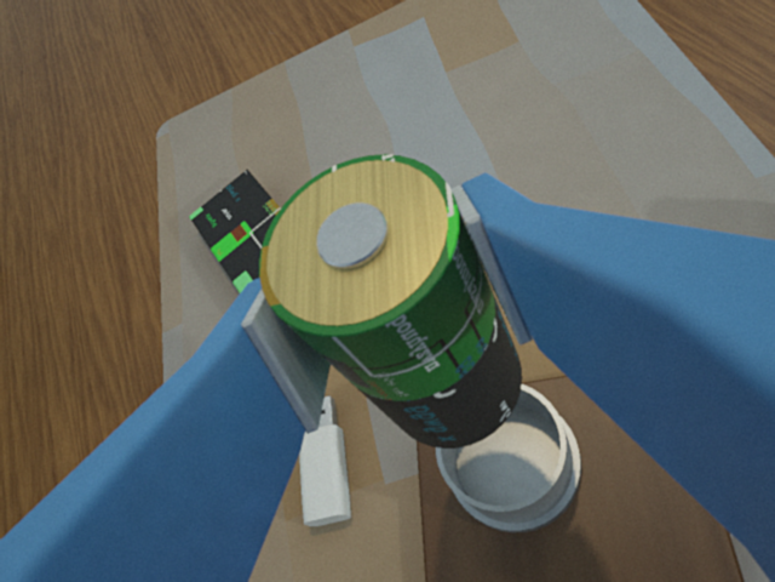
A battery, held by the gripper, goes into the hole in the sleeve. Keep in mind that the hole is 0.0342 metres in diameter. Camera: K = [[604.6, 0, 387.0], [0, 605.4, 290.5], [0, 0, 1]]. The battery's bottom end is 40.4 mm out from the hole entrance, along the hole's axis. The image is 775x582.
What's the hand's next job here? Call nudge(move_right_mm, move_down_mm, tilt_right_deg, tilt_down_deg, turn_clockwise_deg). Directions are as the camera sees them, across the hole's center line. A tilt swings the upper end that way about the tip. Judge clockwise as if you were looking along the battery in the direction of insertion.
nudge(2.8, 4.6, -1, 0, 0)
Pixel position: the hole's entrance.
(498, 442)
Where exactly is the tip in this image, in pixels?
(451, 379)
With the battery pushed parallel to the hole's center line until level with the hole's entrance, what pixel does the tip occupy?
(487, 428)
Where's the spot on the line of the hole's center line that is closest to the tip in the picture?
(464, 396)
